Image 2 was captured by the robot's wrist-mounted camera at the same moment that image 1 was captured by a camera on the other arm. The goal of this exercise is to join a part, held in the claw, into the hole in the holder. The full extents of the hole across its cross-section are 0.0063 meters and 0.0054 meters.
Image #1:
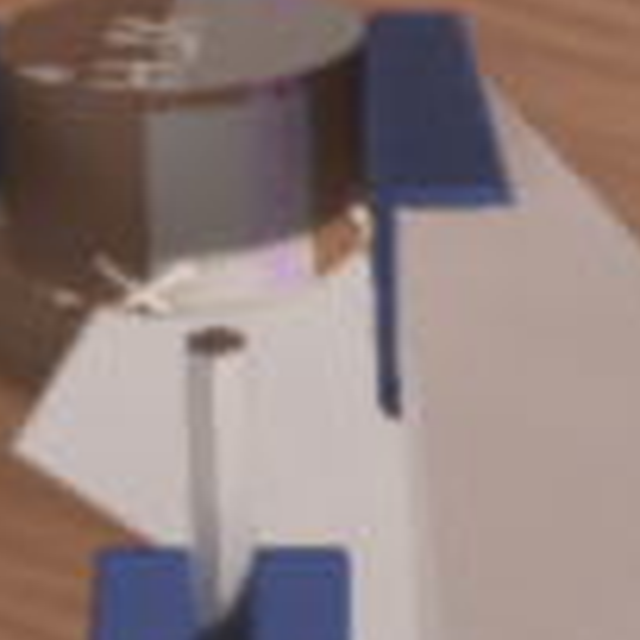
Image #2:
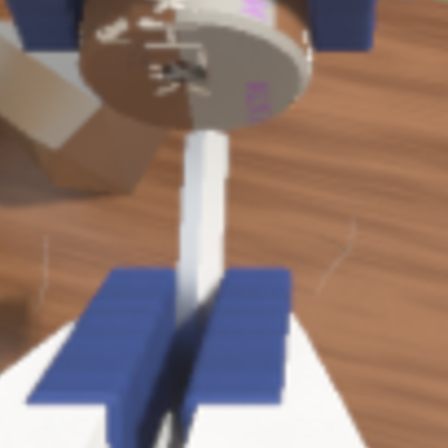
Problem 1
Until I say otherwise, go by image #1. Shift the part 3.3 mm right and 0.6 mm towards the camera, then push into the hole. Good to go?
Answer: Not yet. That move goes the wrong way. Move the part 3.3 mm left and 0.6 mm towards the camera. Then slide it straight in.
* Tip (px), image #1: [215, 339]
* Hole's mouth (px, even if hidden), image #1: [169, 246]
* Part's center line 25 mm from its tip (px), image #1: [225, 626]
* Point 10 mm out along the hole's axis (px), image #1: [174, 365]
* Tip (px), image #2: [207, 137]
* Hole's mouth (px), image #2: [183, 75]
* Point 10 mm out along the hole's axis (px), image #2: [179, 147]
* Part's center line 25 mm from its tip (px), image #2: [197, 337]
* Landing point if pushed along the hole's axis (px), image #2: [210, 79]
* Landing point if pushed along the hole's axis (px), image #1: [211, 241]
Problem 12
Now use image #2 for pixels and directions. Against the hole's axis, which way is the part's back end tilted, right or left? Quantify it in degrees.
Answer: 0.0°
